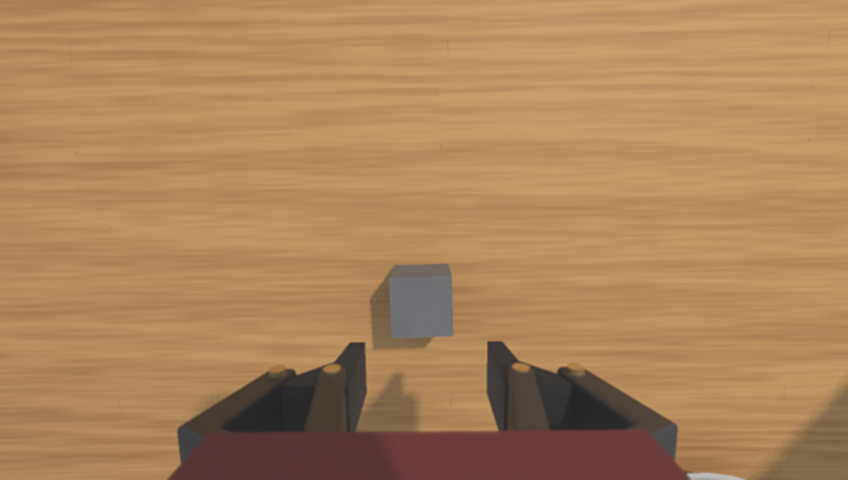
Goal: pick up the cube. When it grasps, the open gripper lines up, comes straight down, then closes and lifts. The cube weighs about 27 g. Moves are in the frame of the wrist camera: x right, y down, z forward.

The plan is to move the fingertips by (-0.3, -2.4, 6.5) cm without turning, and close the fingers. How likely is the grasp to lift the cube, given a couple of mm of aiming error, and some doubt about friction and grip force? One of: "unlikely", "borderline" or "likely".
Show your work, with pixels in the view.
Open fingertips: (380, 278) and (460, 277)
Their height above the table: 2.0 cm
Way in: clear.
The fingers overlap it by 1.1 cm from their tips.
Width at the pads: 3.0 cm
Once gripped, the pads press on it head-on.
Weight: about 27 g
Center of mass: (421, 298), 1.1 cm horizontally from the middle of where it's gripped
The pads can hold that.
Answer: likely

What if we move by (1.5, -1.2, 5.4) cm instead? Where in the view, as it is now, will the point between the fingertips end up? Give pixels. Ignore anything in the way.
(455, 305)

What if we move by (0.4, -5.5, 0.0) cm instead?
(439, 211)

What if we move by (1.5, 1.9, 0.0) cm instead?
(468, 422)

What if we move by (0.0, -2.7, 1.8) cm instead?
(426, 284)
